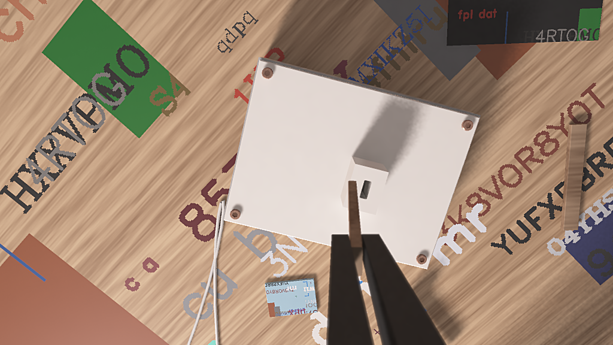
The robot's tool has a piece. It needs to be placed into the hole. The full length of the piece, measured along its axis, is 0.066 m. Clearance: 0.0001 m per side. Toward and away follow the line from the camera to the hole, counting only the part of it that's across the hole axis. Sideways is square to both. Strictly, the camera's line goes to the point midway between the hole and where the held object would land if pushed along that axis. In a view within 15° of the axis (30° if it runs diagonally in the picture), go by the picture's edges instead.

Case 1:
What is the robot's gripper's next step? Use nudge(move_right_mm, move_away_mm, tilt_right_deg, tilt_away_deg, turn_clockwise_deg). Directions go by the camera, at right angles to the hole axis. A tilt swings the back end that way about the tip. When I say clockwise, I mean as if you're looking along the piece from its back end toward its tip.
nudge(6.0, 10.2, 5, 0, 15)
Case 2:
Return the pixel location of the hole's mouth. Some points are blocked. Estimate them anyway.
(365, 189)
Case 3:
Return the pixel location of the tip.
(352, 190)
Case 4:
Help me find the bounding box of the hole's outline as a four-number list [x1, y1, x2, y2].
[359, 179, 371, 199]
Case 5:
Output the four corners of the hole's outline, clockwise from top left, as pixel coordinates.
(364, 179), (371, 181), (366, 199), (359, 197)
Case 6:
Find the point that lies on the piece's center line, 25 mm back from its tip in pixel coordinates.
(353, 211)
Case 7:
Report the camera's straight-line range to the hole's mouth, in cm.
22.6 cm
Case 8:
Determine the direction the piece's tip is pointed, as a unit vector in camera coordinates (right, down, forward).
[0.08, -0.27, 0.96]
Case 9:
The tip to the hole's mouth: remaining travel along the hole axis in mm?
27 mm
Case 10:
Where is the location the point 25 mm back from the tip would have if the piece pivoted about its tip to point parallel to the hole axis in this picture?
(358, 209)
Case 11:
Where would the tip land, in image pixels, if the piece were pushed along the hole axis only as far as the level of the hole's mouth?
(347, 175)
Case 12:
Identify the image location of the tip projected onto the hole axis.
(373, 206)
